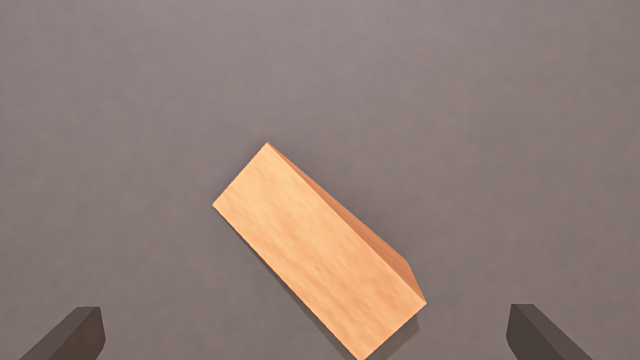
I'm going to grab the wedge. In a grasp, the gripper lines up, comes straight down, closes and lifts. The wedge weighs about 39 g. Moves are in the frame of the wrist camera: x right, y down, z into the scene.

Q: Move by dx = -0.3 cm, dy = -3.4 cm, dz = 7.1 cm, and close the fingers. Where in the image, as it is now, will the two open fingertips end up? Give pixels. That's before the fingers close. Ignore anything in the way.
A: (185, 182) and (425, 183)

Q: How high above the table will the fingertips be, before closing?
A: 1.2 cm

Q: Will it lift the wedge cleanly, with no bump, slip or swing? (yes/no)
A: no

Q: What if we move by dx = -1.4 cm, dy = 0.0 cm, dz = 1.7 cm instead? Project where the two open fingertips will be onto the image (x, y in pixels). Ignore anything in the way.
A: (83, 302) and (433, 300)

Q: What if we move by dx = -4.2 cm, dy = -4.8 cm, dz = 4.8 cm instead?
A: (58, 143) and (336, 145)
